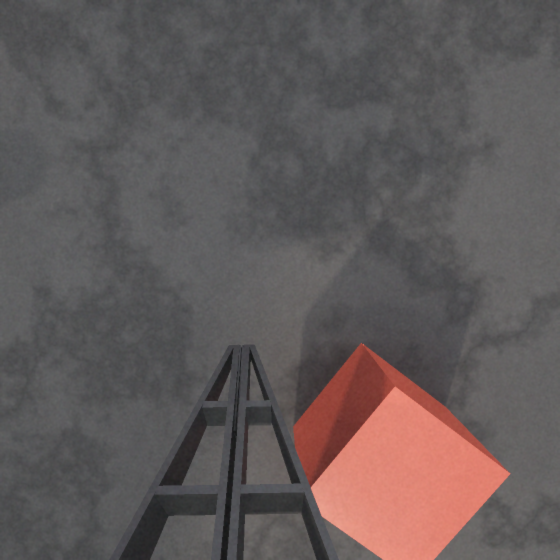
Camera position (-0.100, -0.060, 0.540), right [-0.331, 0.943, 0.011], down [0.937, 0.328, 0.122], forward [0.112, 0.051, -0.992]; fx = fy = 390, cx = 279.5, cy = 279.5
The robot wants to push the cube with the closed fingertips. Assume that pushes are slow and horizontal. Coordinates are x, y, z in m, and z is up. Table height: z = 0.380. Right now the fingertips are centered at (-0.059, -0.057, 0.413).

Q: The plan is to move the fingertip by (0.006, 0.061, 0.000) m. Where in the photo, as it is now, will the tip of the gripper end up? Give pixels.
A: (404, 423)

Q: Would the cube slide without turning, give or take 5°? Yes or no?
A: No

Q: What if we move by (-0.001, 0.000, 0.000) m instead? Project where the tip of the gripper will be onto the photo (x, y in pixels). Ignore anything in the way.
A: (243, 347)

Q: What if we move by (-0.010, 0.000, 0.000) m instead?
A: (252, 322)

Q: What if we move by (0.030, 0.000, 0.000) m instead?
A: (214, 429)

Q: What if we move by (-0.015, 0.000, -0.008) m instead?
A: (257, 305)

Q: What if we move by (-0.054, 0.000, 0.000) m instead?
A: (296, 197)

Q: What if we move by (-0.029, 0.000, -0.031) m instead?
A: (272, 261)

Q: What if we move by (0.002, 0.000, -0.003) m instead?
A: (241, 353)
